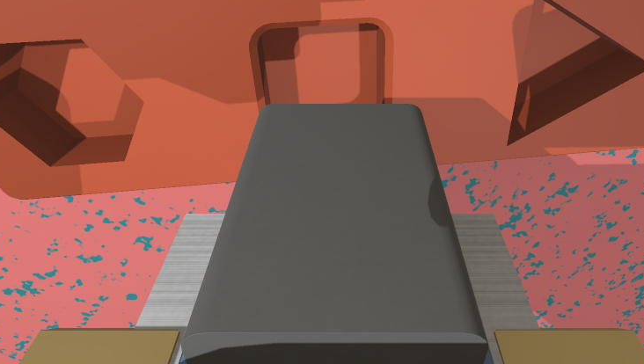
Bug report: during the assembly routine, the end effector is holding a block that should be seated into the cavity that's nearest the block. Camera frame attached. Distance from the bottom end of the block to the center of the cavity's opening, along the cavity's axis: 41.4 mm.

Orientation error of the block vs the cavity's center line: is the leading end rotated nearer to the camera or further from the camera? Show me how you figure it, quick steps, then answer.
If it were straight, the block would be seen about 34° from end-on
It's seen about 37° from end-on
Its back end leans 37 - 34 = 3° further from the camera, so its leading end points nearer to the camera
Final answer: nearer
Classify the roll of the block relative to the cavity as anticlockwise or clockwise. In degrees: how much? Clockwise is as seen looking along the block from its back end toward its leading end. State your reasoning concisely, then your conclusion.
Across its leading end, its midline runs from [266, 170] to [416, 170]
Matched to the cavity, that would run from [266, 172] to [416, 168]
So it's rolled about 2° clockwise
Final answer: 2 deg clockwise
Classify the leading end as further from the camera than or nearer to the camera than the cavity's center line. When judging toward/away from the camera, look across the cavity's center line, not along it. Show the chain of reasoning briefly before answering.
Leading end at [341, 170], cavity at [325, 89]
Gap along the axis ≈ 41.4 mm
Pushed straight in, it lands at [328, 90]
Its miss has a component of 1.9 px further from the camera
Scale that way ≈ 3.23 px/mm
Offset = 1.9 / 3.23 = 0.6 mm
Final answer: further
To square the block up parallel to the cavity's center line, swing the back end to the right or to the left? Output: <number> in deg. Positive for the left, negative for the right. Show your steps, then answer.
Leading end at [341, 170]
30 mm back along its center line: [338, 290]
If it were straight, that would be at [359, 282]
The difference has a component of 21.8 px to the left
At about 6.72 px/mm, that's 21.8 / 6.72 = 3.2 mm
Its back end leans asin(3.2 / 30) = 6° that way, so its leading end points to the right
Final answer: -6
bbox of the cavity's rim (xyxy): [254, 23, 386, 147]
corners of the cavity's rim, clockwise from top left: [254, 31], [386, 23], [385, 138], [270, 147]
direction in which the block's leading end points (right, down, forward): [0.00, -0.57, 0.82]
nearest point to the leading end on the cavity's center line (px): [336, 168]
